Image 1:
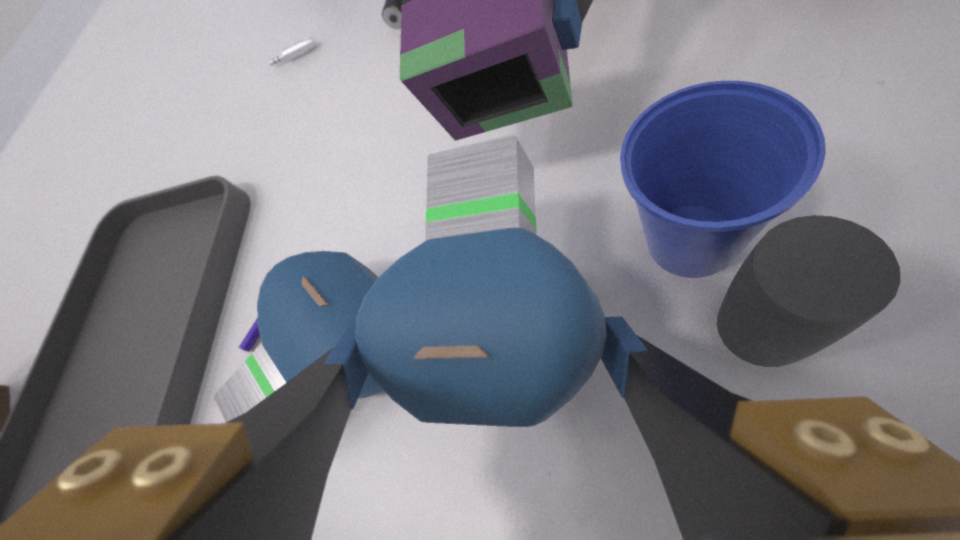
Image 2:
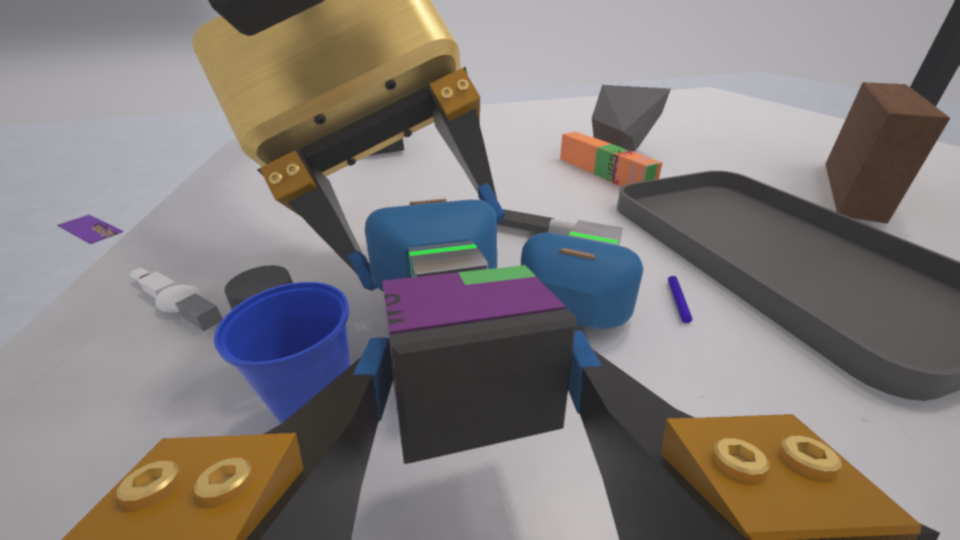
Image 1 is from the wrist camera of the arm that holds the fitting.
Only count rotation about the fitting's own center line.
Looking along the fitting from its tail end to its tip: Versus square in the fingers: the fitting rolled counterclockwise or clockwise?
counterclockwise
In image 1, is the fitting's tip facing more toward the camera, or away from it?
away
